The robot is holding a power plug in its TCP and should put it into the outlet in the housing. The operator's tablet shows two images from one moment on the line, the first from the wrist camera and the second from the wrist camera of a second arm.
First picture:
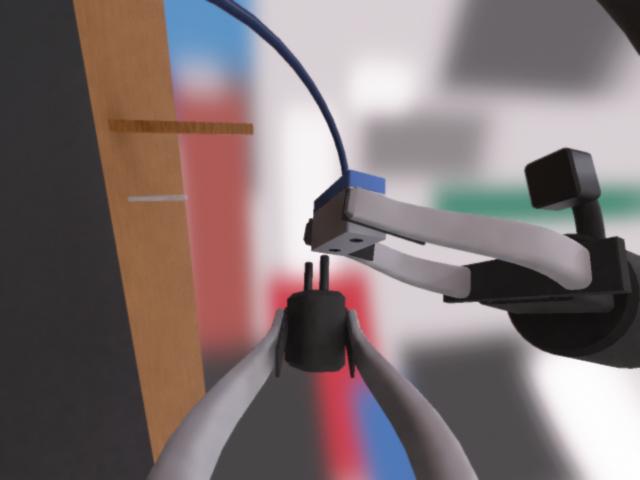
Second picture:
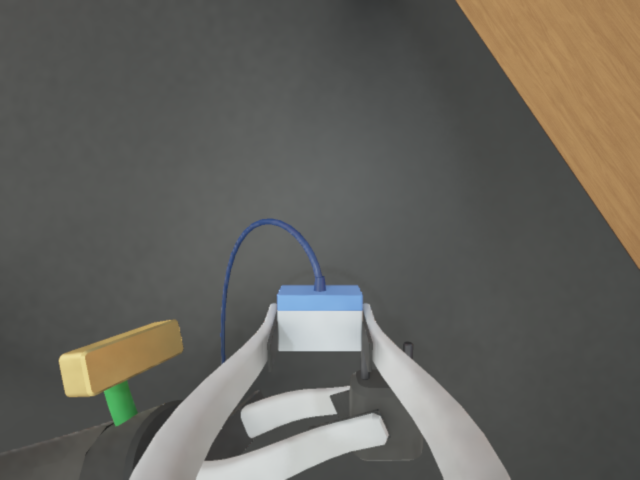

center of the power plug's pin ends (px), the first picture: [316, 259]
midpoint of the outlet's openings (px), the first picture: [344, 245]
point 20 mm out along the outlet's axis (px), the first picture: [343, 295]
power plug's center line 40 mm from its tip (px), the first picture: [314, 345]
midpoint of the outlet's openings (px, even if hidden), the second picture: [320, 342]
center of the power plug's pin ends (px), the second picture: [387, 343]
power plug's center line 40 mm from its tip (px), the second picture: [384, 427]
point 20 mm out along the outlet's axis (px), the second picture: [320, 384]
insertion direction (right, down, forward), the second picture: [0.00, -0.99, -0.12]
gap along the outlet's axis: 0.3 mm
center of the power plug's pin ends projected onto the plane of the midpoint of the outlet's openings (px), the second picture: [387, 342]
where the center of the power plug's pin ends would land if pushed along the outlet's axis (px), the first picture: [316, 258]

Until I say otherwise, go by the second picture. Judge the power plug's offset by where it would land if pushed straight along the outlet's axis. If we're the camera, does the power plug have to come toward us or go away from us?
toward us

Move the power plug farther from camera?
No

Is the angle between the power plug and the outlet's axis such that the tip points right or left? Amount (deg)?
0 degrees

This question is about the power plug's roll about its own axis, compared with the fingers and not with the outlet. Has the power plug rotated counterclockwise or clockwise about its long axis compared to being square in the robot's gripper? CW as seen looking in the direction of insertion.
clockwise

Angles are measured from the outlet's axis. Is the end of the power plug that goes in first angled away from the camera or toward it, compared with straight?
away

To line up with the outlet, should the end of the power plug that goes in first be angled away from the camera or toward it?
toward

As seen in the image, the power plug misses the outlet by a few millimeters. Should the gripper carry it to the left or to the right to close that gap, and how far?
To the left, 29.8 mm

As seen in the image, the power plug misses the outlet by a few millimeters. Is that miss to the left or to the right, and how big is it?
To the right, 29.8 mm
